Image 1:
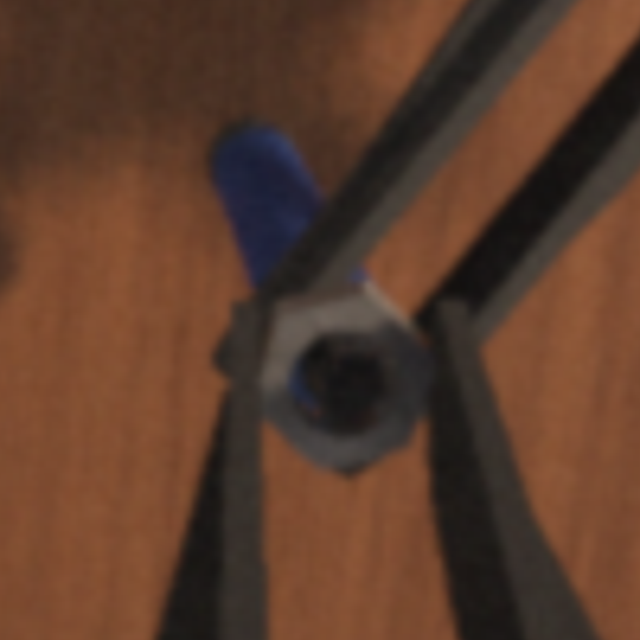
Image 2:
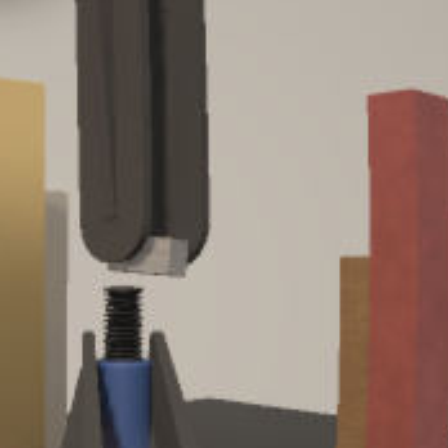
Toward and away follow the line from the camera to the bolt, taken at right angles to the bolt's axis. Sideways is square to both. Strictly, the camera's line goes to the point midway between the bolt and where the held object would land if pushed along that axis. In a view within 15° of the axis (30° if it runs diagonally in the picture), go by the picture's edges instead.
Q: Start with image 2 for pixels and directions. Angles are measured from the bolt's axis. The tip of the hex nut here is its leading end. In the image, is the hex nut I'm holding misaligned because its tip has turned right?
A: No
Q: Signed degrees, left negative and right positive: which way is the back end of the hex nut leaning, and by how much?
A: +5°
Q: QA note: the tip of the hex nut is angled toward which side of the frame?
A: Left
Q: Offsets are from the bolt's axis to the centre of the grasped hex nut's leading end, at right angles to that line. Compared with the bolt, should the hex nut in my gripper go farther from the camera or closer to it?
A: It should go farther from the camera.
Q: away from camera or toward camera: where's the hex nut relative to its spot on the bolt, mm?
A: toward camera, 1 mm
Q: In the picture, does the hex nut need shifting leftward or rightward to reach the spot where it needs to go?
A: It needs shifting leftward.
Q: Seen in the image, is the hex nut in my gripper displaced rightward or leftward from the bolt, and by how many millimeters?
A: Rightward, 4 mm
